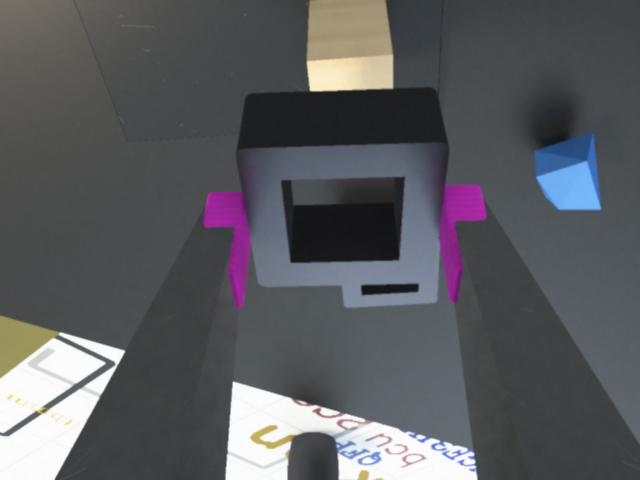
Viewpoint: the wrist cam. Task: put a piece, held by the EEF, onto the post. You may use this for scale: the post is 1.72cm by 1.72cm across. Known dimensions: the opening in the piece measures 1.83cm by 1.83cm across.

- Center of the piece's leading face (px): x=342, y=165
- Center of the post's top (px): x=352, y=95
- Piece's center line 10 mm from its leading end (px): x=343, y=204
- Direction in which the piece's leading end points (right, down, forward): [0.01, -0.72, 0.70]
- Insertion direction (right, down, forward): [0.01, -0.72, 0.70]
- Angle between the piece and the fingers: 0.1 degrees
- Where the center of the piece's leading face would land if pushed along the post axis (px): x=340, y=77
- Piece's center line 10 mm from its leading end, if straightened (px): x=343, y=204

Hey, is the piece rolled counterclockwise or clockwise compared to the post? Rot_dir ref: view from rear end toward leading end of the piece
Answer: Clockwise

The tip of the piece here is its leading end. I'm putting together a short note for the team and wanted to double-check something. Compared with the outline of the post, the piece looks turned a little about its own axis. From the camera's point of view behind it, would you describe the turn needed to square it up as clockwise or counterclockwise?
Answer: Counterclockwise

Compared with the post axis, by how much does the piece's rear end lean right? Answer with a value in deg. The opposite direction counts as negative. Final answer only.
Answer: 0.0

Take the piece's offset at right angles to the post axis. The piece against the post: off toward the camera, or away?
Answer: toward the camera

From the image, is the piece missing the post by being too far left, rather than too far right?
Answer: Yes
